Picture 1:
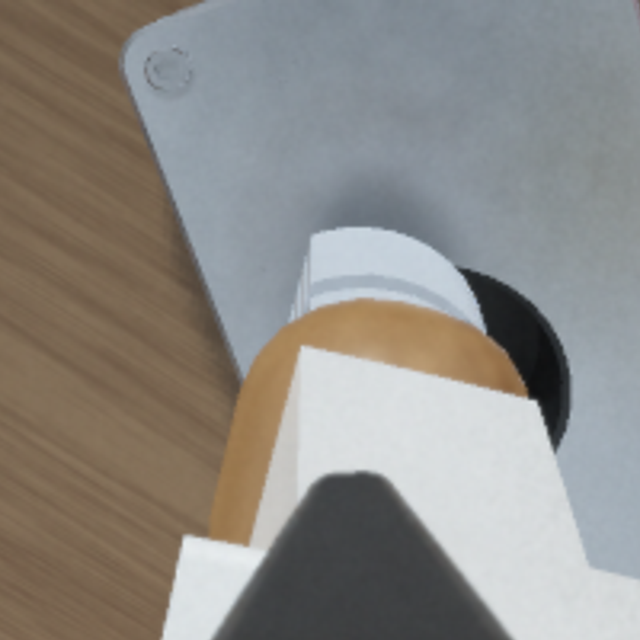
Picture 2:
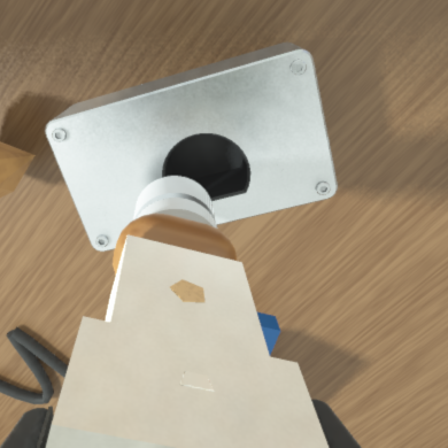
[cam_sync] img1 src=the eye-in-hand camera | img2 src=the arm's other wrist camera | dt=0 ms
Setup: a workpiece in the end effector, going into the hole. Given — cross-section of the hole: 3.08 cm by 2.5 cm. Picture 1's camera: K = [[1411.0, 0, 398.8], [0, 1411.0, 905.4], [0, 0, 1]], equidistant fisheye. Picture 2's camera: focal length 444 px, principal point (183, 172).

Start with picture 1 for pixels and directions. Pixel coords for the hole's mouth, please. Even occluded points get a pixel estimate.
(433, 397)

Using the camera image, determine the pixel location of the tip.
(357, 341)

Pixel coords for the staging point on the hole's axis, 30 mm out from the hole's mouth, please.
(446, 495)

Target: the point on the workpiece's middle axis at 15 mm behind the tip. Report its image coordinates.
(360, 397)

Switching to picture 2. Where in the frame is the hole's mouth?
(206, 175)

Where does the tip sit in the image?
(174, 210)

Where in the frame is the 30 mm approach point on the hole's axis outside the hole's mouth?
(204, 211)

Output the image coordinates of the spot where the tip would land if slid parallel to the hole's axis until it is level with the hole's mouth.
(176, 196)

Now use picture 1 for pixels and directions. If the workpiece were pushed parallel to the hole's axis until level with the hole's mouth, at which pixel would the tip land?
(358, 311)

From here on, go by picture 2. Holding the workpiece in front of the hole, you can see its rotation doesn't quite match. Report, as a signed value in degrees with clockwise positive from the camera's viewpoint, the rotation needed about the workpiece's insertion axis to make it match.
-33 degrees

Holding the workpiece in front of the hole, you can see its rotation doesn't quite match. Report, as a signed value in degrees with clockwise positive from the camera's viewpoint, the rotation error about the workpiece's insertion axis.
+33 degrees

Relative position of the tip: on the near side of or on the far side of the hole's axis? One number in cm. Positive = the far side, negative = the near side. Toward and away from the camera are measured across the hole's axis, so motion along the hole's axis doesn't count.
1.0

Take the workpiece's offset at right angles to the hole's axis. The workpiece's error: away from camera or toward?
Away from the camera.

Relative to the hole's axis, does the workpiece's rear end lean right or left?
right

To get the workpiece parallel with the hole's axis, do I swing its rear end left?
yes

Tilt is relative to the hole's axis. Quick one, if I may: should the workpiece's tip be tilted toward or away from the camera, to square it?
Toward

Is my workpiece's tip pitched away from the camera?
Yes.

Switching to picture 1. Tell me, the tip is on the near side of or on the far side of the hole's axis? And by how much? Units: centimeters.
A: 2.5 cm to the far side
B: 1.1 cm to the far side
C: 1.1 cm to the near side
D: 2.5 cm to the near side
C
